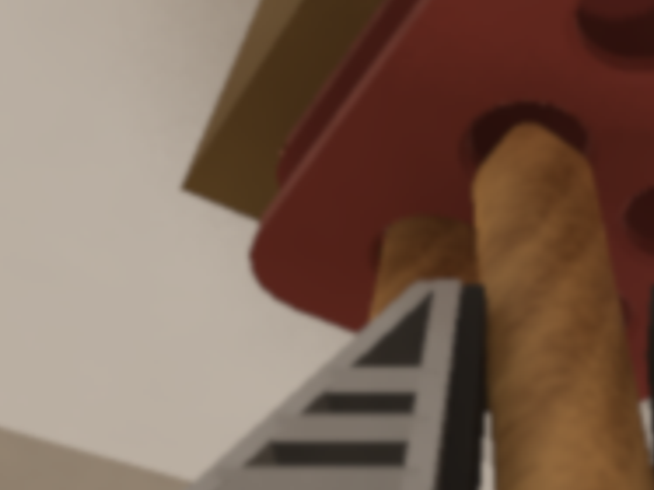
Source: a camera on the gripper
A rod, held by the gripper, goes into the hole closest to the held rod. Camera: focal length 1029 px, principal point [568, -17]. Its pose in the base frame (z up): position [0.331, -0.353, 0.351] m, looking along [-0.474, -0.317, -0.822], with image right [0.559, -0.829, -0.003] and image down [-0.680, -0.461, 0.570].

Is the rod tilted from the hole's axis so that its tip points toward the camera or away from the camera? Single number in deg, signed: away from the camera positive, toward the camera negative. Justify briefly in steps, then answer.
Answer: If it were straight, the rod would be seen about 43° from end-on
It's seen about 40° from end-on
Its back end leans 43 - 40 = 3° toward the camera, so its tip points away from the camera
Answer: 3

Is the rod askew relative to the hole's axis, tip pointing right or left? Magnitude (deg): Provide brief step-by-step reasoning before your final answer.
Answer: Tip at [527, 140]
30 mm back along its center line: [558, 369]
If it were straight, that would be at [514, 384]
The difference has a component of 43.1 px right
At about 11.77 px/mm, that's 43.1 / 11.77 = 3.7 mm
Its back end leans asin(3.7 / 30) = 7° that way, so its tip points left
Answer: Left, 7 degrees

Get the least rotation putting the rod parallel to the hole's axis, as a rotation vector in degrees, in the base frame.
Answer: [-4, -7, 0]

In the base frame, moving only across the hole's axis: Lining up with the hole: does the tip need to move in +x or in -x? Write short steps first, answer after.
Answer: Move right ≈ 0.2 mm, along [0.51, -0.86, 0.00]
Move away from the camera ≈ 3.7 mm, along [-0.86, -0.51, 0.00]
x: 0.2 × 0.51 + 3.7 × -0.86 = -3.1 mm
Answer: -x

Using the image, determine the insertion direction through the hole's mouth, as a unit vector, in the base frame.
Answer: [0.00, 0.00, -1.00]

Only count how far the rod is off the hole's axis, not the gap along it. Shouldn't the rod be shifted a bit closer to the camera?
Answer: No

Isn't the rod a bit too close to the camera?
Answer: Yes

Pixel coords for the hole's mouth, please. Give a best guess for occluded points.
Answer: [528, 153]

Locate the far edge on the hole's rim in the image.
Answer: [526, 196]

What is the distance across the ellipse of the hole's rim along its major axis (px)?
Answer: 122 px

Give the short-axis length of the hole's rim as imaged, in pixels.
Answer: 89 px

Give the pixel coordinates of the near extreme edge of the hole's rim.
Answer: [530, 107]

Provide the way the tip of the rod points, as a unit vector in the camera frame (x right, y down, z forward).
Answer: [-0.12, -0.52, 0.85]

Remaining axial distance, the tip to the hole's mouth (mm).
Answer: 1.7 mm

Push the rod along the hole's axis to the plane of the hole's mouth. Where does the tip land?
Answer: [527, 129]

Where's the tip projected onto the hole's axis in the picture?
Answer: [527, 164]

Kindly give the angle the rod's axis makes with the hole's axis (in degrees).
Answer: 8 degrees
